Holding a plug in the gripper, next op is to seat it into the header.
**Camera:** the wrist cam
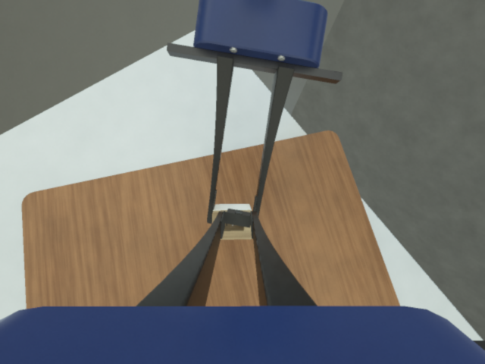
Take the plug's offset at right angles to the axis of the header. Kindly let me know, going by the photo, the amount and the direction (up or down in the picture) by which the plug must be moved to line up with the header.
Down, 9 mm
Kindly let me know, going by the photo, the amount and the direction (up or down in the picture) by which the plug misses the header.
Up, 9 mm
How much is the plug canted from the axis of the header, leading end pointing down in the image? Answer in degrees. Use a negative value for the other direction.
+2.8
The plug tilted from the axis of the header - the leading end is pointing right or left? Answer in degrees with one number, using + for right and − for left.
+3.2
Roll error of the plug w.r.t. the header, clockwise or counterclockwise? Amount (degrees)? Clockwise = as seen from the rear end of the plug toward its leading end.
Clockwise, 10.6 degrees
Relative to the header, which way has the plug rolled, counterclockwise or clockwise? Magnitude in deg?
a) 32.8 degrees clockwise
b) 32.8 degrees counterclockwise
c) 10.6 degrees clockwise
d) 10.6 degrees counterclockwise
c
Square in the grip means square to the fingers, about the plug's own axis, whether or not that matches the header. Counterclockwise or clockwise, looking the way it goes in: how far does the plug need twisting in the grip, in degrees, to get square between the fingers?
counterclockwise, 10.5 degrees
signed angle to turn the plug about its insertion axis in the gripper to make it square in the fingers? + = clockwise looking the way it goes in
-10.5°
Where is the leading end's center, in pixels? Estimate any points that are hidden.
(238, 214)
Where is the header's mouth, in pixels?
(232, 226)
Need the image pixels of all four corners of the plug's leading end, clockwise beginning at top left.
(227, 208), (250, 212), (248, 221), (226, 217)
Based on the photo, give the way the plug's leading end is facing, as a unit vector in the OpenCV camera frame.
[0.01, -0.07, 1.00]
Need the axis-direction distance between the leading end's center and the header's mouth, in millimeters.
3 mm
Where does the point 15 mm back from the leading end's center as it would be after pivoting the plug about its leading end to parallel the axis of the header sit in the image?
(238, 220)
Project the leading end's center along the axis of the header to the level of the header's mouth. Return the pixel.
(238, 213)
